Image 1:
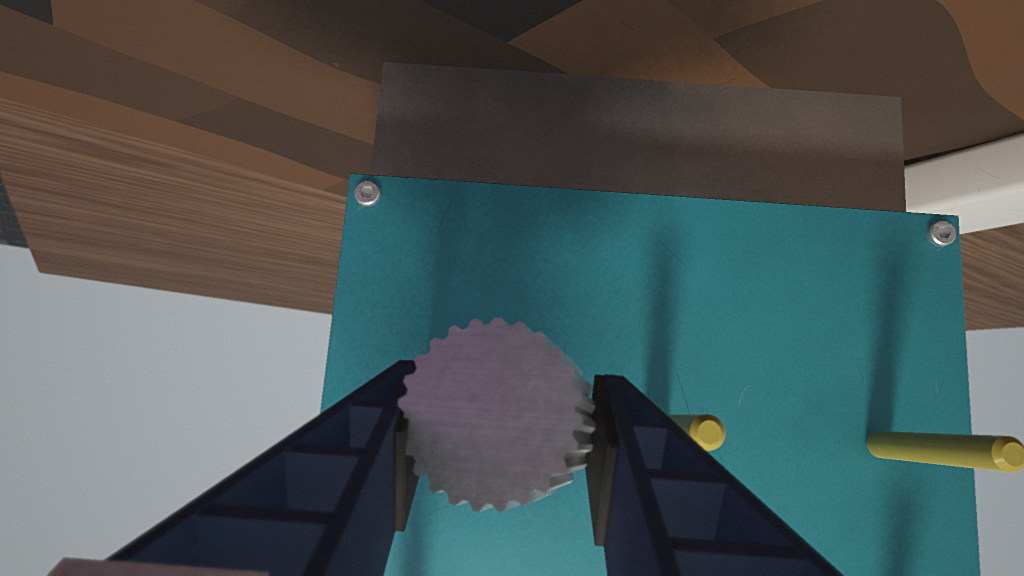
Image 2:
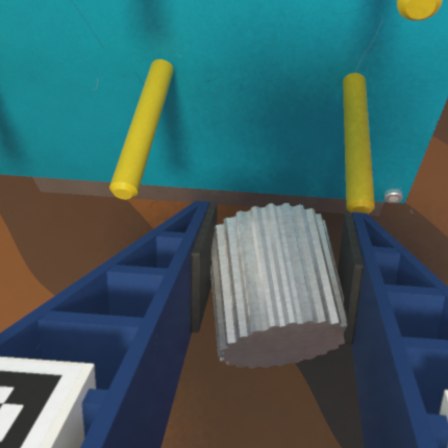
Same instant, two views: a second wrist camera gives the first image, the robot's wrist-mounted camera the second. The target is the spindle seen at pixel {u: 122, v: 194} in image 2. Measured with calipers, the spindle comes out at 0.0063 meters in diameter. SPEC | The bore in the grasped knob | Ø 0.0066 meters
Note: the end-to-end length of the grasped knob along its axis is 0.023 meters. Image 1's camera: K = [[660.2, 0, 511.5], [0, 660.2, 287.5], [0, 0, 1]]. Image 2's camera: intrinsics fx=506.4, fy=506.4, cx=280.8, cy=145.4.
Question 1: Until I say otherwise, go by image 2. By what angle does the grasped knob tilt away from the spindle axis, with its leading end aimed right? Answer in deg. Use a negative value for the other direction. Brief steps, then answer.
Leading end at (267, 235)
20 mm back along its center line: (283, 328)
If it were straight, that would be at (259, 328)
The difference has a component of 23.5 px right
At about 5.19 px/mm, that's 23.5 / 5.19 = 4.5 mm
Its tail end leans asin(4.5 / 20) = 13° that way, so its leading end points left
=> -13
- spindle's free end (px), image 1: (709, 432)
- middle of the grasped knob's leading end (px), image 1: (522, 419)
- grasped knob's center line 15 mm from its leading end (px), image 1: (501, 414)
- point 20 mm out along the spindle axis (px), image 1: (750, 435)
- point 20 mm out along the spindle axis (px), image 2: (96, 276)
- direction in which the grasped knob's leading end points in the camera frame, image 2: [-0.17, -0.78, 0.61]
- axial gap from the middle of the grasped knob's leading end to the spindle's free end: 7.8 mm
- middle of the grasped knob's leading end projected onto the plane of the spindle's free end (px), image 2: (270, 204)
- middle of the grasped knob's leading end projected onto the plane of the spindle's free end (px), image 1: (521, 418)
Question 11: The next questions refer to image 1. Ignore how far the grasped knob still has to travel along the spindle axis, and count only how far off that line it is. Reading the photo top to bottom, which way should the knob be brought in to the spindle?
Toward the bottom
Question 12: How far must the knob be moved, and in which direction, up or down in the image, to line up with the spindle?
2.3 mm down
